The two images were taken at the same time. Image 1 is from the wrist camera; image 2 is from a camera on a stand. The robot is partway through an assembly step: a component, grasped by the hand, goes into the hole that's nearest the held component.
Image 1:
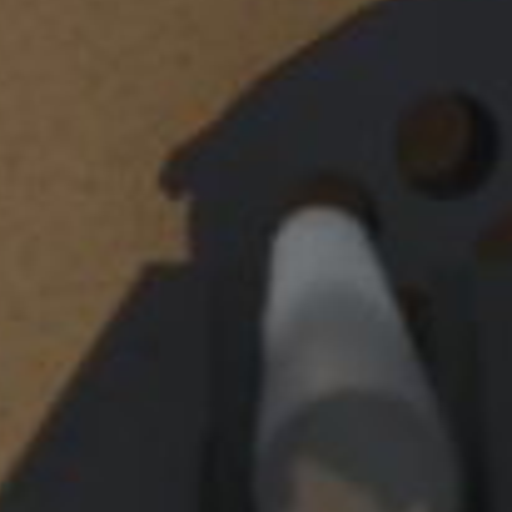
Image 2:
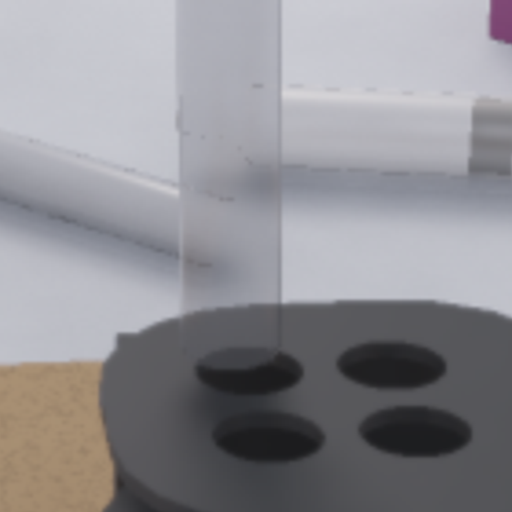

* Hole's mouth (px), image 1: [328, 225]
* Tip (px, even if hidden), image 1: [322, 257]
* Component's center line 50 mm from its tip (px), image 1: [340, 377]
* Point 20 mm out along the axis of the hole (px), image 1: [342, 258]
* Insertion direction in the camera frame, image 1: [-0.06, -0.21, 0.98]
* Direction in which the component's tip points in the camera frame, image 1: [-0.02, -0.20, 0.98]
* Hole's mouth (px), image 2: [249, 370]
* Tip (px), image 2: [231, 350]
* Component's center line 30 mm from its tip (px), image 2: [229, 80]
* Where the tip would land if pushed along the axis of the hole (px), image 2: [230, 379]
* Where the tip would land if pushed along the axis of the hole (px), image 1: [320, 252]
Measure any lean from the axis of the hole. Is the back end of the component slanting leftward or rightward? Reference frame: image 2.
It slants leftward.
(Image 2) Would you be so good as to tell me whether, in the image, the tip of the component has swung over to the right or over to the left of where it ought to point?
It has swung 2° over to the right.
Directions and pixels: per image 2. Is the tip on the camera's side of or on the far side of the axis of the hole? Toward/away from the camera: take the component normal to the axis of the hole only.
Camera's side
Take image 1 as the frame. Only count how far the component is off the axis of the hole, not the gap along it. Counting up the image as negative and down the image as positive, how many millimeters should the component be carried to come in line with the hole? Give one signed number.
-2.7 mm
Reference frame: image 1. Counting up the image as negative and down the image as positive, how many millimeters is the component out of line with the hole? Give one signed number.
+2.7 mm
